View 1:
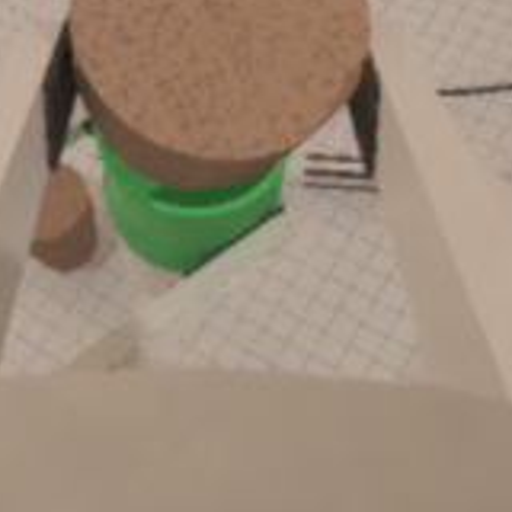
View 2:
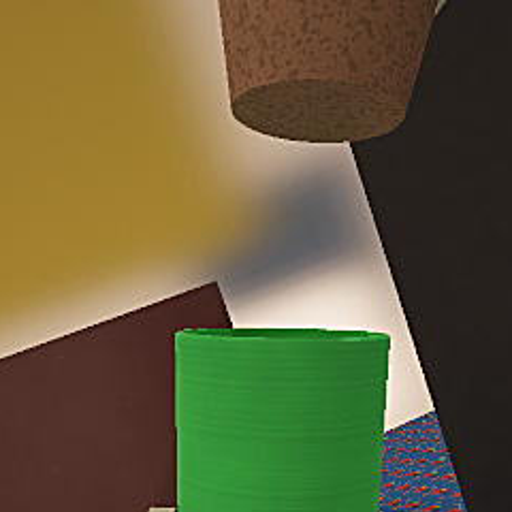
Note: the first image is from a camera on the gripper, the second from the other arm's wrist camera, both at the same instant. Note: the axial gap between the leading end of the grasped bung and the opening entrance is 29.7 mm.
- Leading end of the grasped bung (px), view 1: (183, 101)
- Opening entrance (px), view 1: (194, 114)
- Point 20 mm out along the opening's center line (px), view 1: (195, 79)
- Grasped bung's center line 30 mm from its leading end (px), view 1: (216, 22)
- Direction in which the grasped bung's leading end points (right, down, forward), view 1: [-0.07, 0.35, 0.93]
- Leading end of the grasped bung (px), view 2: (317, 114)
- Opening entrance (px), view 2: (282, 332)
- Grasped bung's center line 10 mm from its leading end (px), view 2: (323, 35)
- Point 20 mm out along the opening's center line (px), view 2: (285, 195)
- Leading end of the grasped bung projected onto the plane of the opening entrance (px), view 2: (308, 334)
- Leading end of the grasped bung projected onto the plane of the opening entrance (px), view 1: (183, 151)
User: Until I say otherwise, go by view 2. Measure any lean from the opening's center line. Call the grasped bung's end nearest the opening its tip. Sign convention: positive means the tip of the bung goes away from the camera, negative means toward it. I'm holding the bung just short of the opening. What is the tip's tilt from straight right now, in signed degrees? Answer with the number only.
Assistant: -6
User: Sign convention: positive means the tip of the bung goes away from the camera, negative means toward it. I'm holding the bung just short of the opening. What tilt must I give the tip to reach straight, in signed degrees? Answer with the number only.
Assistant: 6
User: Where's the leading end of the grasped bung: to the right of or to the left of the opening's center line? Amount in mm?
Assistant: Right, 4.1 mm
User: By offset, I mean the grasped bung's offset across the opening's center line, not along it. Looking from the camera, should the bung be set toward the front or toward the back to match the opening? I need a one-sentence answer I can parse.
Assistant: It should be set toward the back.
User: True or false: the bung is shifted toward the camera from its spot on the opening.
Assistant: True
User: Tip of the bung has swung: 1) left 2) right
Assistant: 1
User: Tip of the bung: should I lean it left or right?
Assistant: Right.
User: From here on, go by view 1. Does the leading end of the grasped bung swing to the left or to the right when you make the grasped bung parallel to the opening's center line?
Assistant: Right
